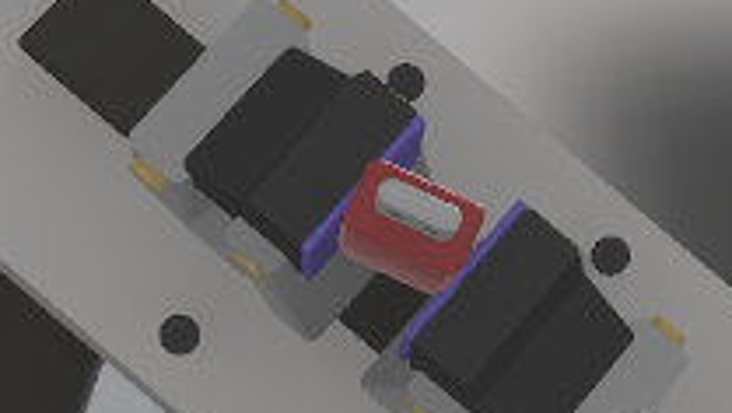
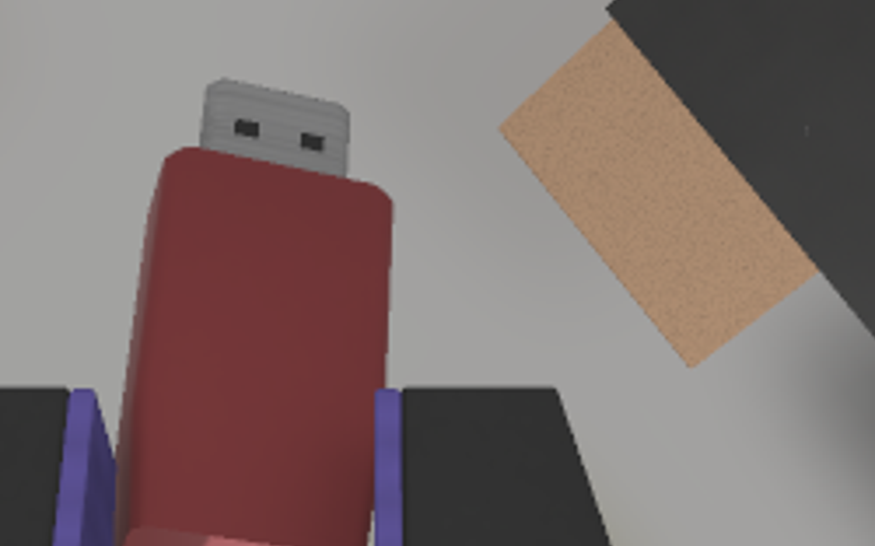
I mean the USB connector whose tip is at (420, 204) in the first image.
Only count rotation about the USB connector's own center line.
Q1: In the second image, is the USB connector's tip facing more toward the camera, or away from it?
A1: away
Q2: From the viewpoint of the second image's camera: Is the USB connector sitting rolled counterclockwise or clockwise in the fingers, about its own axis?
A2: clockwise
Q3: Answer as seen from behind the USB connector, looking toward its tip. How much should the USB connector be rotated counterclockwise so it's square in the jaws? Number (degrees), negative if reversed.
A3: +16
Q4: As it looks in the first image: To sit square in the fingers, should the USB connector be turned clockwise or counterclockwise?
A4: clockwise
